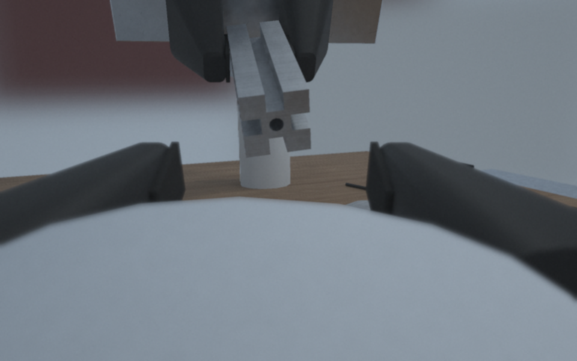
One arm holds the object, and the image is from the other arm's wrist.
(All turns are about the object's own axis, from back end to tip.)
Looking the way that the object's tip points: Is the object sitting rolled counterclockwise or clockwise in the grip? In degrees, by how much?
6.6° clockwise
